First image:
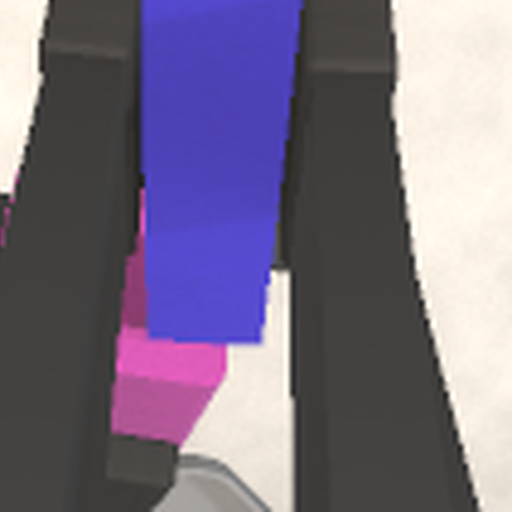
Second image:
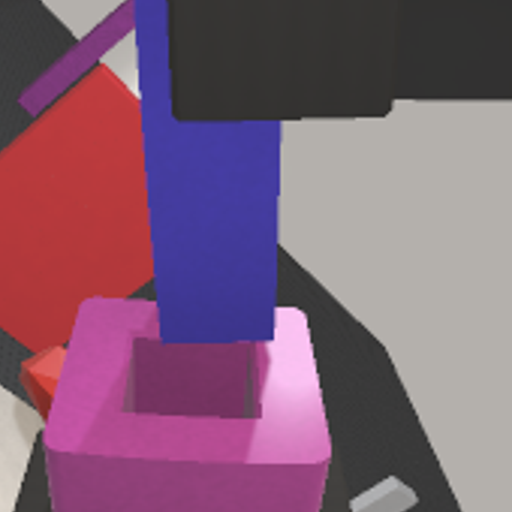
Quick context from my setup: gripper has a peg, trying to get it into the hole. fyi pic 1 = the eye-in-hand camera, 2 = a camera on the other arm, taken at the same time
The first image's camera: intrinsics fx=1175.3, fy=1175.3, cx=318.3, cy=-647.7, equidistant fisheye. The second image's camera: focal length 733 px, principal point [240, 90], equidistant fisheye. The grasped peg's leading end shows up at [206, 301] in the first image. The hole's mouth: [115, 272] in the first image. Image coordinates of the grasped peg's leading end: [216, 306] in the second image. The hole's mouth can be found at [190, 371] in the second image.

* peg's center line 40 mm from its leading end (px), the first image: [219, 49]
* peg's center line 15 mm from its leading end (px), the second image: [213, 183]

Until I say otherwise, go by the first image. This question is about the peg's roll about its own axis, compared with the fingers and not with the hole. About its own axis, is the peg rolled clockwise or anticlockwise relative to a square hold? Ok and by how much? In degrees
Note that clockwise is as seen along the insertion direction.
0°
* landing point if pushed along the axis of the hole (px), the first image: [204, 306]
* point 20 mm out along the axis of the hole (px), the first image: [145, 180]
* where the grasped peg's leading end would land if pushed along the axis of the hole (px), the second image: [215, 318]

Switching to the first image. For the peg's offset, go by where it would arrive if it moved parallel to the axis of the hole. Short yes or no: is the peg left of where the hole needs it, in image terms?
No
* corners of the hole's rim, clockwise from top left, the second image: [133, 332], [250, 338], [255, 414], [121, 408]
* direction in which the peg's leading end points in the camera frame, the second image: [0.00, 0.90, 0.44]
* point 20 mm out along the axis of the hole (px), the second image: [199, 171]

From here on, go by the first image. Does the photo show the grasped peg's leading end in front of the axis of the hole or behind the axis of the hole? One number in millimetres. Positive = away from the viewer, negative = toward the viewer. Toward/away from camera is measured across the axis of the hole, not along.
0

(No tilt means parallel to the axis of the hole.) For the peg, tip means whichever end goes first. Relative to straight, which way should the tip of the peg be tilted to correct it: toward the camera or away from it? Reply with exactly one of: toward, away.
away

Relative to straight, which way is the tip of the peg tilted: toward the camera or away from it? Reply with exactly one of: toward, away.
toward

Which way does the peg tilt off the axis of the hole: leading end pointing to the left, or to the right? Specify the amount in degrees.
right, 10°

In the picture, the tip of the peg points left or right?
right

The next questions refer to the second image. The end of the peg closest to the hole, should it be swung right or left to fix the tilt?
It should be swung left.

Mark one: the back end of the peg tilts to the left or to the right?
left
